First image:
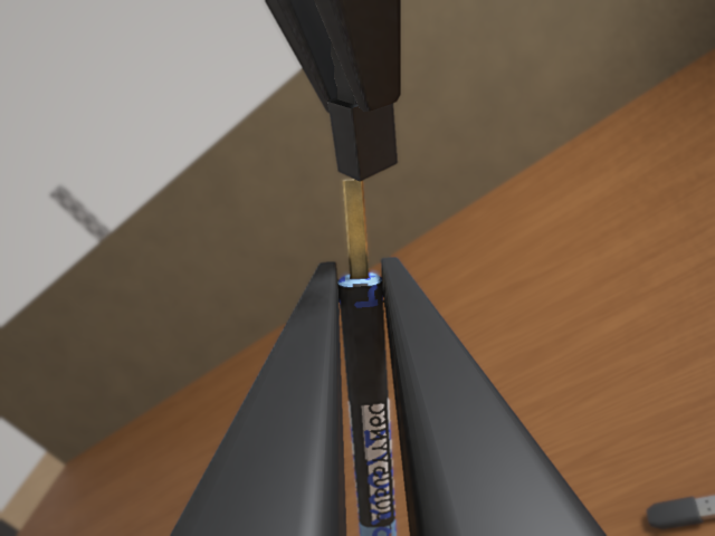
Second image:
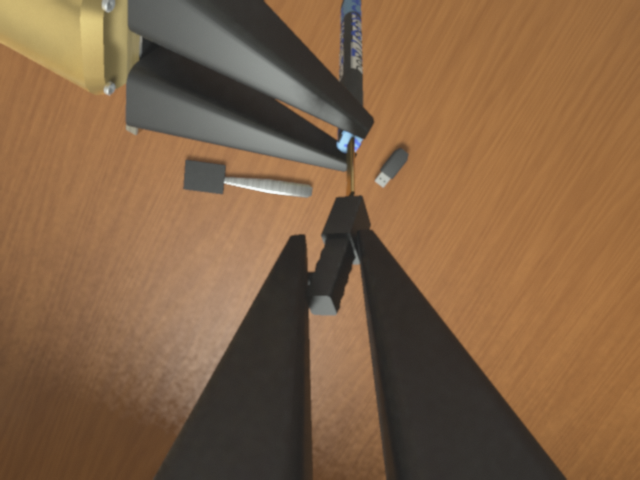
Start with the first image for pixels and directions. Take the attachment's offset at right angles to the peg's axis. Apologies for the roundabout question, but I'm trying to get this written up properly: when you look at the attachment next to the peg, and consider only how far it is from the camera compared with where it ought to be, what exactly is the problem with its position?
It's too far from the camera

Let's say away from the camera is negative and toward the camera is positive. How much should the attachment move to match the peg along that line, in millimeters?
+3.0 mm

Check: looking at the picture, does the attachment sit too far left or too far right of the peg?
Too far right

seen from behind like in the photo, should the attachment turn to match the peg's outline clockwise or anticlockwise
clockwise

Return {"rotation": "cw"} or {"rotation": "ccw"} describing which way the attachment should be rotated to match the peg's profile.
{"rotation": "cw"}

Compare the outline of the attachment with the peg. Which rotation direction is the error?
Counterclockwise

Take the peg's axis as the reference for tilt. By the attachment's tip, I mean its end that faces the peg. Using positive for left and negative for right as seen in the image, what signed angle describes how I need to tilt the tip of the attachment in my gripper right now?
3°

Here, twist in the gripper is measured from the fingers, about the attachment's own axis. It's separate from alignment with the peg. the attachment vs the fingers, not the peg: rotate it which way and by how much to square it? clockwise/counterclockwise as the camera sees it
clockwise, 13°

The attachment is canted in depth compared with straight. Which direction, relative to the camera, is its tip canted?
Away from the camera

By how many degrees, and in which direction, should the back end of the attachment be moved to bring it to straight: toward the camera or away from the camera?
15°, away from the camera
